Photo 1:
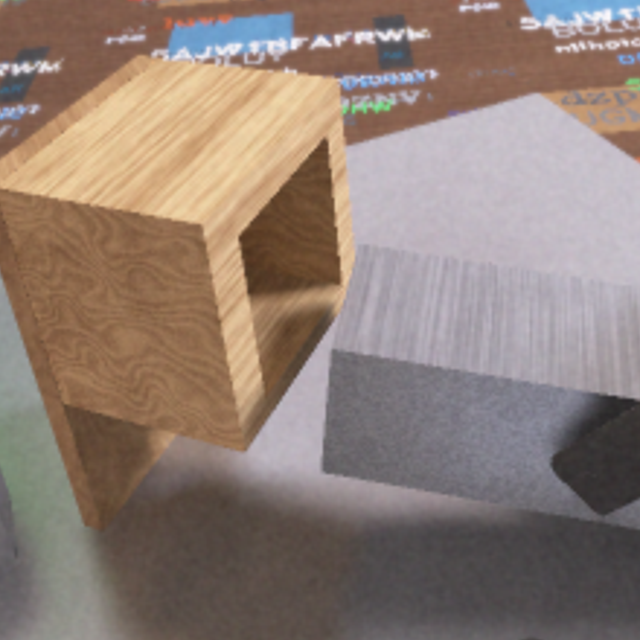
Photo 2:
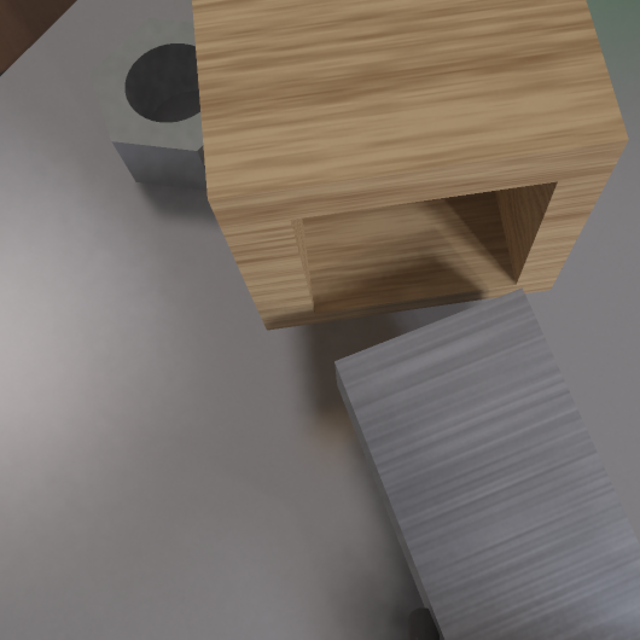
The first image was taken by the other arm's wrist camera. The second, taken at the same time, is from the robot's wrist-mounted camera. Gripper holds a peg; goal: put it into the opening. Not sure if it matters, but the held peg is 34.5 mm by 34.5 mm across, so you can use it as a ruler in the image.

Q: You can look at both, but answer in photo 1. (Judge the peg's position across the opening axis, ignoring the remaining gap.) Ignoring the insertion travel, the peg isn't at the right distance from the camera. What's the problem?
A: It's too far from the camera.
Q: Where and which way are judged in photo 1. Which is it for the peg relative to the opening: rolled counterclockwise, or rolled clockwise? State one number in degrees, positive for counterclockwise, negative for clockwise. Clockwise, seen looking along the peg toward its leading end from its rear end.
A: -1
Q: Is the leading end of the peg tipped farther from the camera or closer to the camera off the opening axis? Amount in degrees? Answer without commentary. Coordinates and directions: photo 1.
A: 16 degrees closer
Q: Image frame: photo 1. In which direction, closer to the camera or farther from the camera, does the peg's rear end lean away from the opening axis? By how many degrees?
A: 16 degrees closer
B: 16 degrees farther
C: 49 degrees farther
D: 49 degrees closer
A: B
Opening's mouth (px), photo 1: (296, 264)
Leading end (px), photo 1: (340, 356)
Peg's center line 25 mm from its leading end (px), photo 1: (458, 375)
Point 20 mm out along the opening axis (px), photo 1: (389, 281)
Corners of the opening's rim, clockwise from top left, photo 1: (327, 133), (342, 285), (265, 398), (238, 236)
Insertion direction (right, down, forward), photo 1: [-0.91, -0.16, 0.38]
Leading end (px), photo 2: (420, 341)
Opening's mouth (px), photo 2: (419, 256)
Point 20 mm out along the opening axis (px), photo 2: (440, 370)
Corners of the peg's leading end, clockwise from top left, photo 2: (334, 361), (522, 287), (486, 326), (337, 385)
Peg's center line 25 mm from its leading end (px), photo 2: (472, 465)
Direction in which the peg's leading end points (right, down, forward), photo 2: [-0.37, -0.91, 0.19]
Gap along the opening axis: 0.0077 m
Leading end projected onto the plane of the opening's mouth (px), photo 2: (413, 304)
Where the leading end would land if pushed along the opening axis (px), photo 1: (307, 348)
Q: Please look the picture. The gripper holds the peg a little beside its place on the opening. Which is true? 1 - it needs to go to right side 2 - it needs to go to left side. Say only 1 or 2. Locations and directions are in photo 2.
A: 1
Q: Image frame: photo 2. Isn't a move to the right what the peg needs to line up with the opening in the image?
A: Yes
